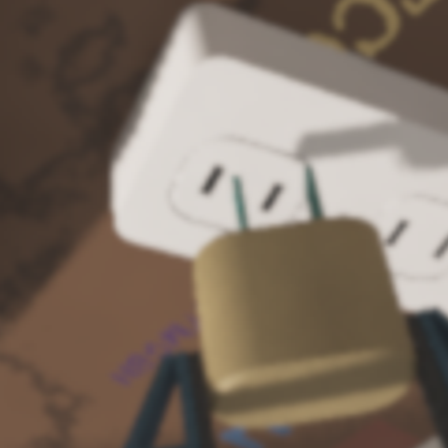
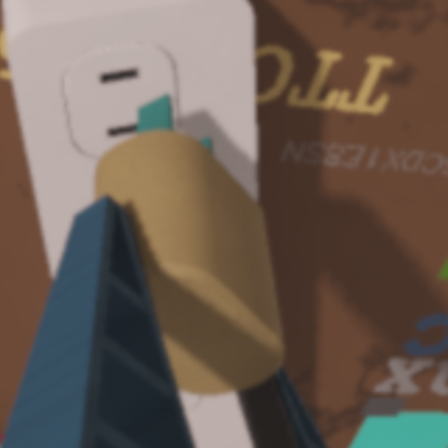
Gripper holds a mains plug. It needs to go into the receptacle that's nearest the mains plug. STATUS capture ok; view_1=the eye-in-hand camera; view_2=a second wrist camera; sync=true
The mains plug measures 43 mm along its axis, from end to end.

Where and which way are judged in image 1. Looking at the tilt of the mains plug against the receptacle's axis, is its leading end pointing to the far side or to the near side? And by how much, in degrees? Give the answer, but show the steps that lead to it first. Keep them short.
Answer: If it were straight, the mains plug would be seen about 40° from end-on
It's seen about 50° from end-on
Its tail end leans 50 - 40 = 10° to the far side, so its leading end points to the near side
Final answer: near side, 10 degrees
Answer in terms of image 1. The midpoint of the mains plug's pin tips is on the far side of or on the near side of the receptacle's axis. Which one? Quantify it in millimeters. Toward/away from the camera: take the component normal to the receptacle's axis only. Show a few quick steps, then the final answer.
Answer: Image 1: leading end at (272, 180), receptacle at (242, 189)
Image 2: leading end at (175, 123), receptacle at (122, 103)
Let g be the gap along the axis, d the offset away from image 1's camera, and s the offset to the right in image 1
s ≈ 5.6 mm
In image 1 it looks -0.2 mm out along the axis: 0.64 g + 0.77 d - 0.02 s = -0.2
In image 2 it looks 8.1 mm across the axis (right is positive): -0.84 d + 0.54 s = 8.1
Solving: g = 7.1 mm, d = -6.0 mm
Final answer: near side, 6.0 mm
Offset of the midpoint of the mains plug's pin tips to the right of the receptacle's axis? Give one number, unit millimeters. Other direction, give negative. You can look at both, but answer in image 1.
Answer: 5.6
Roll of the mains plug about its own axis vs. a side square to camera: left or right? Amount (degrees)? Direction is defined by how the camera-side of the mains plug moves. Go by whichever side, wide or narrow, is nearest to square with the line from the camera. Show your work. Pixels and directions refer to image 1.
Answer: Across its leading end, its midline runs from (232, 186) to (311, 175)
Square to the camera, that would run from (232, 189) to (311, 172)
So it's rolled about 6° right
Final answer: right, 6 degrees
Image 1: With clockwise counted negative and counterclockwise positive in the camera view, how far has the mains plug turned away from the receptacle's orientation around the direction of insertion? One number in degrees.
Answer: +31°
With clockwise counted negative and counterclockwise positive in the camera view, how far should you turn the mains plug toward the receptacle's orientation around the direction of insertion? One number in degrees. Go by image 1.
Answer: -31°
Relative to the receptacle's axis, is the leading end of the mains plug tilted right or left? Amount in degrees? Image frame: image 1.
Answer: right, 3 degrees
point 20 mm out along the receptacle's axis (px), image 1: (260, 262)
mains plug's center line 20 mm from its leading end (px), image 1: (290, 272)
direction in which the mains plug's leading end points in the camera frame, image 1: [-0.09, -0.67, 0.74]
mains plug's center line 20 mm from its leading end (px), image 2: (180, 210)
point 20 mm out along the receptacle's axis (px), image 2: (142, 178)
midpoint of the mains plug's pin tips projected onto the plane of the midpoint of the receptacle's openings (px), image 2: (167, 98)
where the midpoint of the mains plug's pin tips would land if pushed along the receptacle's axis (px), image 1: (265, 156)
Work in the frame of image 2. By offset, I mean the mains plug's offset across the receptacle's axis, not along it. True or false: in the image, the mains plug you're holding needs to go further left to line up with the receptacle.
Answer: True
